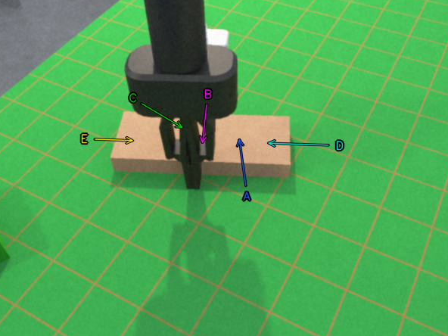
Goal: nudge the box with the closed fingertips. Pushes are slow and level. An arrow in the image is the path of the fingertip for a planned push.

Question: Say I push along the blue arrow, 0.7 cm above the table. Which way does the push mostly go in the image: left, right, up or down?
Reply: up

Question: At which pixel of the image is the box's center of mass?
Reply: [202, 143]

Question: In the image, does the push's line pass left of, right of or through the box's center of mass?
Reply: Right of it

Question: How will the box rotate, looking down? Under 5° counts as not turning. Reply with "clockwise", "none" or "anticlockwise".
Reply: anticlockwise
